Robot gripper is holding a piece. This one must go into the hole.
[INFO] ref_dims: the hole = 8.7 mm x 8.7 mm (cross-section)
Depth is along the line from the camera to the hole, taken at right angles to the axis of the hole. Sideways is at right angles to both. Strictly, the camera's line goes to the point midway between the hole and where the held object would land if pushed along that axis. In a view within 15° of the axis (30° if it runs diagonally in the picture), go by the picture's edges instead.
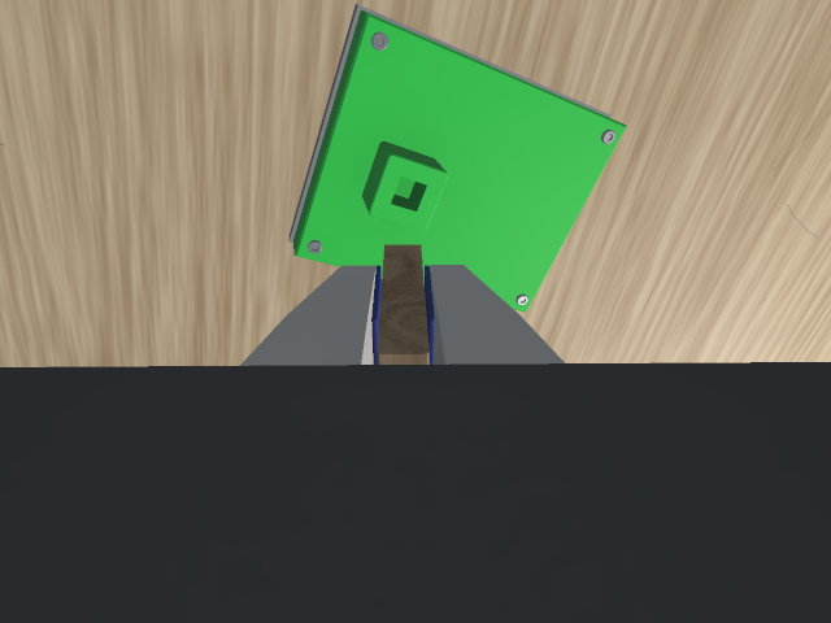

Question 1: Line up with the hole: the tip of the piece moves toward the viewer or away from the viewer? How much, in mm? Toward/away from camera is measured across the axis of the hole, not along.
5.7 mm away
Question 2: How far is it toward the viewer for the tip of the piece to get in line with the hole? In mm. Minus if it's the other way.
-5.7
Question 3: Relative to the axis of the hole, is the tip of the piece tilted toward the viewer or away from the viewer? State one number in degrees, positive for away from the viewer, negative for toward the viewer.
+6
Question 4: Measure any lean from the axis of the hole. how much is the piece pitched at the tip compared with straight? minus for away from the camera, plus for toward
-6°
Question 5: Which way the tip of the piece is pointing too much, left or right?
It points too much to the right.
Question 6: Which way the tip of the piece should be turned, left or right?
It should be turned to the left.
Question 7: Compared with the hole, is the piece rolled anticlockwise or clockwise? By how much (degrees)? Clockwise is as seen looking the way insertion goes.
21° anticlockwise
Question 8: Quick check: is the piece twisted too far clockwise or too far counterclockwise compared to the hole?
counterclockwise
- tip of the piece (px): (402, 260)
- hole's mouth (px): (408, 194)
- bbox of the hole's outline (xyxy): [390, 176, 427, 211]
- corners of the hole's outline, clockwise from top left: (400, 176), (427, 185), (416, 211), (390, 203)
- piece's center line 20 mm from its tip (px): (403, 304)
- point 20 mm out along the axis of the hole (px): (424, 219)
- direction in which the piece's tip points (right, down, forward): [-0.01, -0.52, 0.85]
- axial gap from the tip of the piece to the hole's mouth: 44.9 mm
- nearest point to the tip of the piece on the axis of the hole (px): (450, 258)
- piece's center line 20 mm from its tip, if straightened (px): (423, 304)
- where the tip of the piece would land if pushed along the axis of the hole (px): (372, 194)
